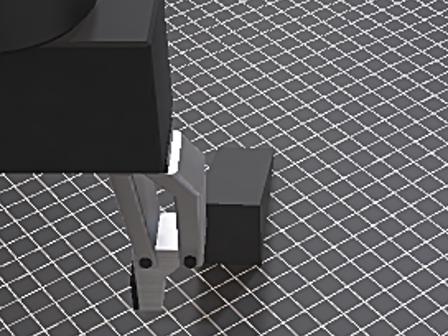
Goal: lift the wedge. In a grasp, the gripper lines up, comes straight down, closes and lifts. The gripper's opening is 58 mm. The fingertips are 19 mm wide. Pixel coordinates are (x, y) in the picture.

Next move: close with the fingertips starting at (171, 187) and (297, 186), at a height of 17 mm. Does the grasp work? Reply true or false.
true
